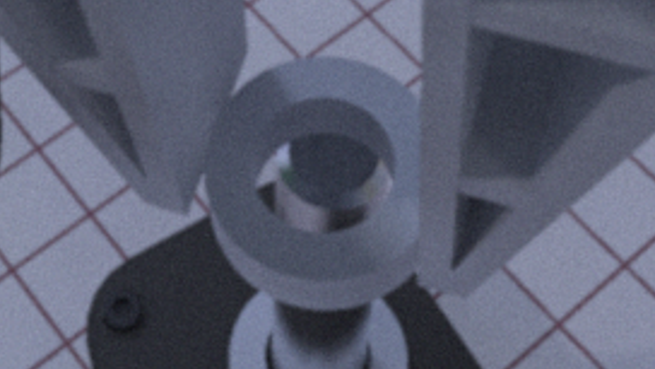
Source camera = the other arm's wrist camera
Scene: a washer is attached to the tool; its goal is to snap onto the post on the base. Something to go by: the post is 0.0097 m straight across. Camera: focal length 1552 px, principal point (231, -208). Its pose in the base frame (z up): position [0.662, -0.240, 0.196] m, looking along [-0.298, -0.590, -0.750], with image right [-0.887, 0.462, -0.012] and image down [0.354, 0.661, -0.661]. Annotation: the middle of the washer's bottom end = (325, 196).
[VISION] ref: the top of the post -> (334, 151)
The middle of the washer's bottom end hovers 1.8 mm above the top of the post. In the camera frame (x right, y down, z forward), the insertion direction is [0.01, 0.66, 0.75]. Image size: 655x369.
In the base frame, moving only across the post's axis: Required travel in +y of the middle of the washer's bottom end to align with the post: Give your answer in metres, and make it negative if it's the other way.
-0.004

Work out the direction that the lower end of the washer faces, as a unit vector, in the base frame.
[-0.08, -0.02, -1.00]

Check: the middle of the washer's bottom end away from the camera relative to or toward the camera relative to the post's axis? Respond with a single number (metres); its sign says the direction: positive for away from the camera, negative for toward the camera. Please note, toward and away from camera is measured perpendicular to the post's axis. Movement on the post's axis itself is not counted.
-0.005

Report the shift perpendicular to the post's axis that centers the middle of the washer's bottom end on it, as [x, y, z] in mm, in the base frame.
[-3.3, -4.0, 0.0]

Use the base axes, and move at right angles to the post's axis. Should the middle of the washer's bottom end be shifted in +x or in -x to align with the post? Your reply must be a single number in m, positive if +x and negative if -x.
-0.003

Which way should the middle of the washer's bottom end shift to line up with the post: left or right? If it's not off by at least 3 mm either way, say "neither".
neither

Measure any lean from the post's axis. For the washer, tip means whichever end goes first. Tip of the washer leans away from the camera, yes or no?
Yes

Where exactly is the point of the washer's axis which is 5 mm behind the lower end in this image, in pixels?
(323, 170)

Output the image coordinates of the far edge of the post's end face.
(337, 110)

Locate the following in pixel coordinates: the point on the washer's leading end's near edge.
(316, 310)

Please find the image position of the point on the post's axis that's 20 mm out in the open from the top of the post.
(344, 19)

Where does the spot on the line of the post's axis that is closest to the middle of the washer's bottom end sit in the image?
(335, 140)

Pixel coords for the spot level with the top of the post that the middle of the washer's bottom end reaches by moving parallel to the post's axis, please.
(324, 207)
